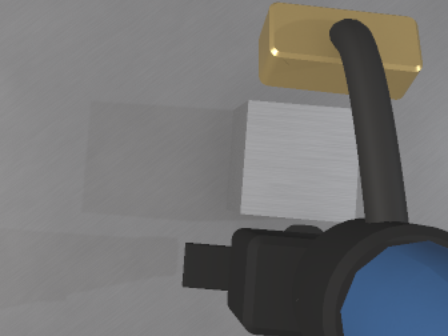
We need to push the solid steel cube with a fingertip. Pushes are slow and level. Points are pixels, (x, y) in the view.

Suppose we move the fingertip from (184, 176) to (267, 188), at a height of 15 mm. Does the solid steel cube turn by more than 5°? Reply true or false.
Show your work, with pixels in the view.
In the view, it goes mostly right.
The center of mass is at (289, 162). Projected to the push's height, it's at (284, 163).
The push's line passes below the center of mass.
Pushing right, below the center of mass, turns it counterclockwise.
Answer: true
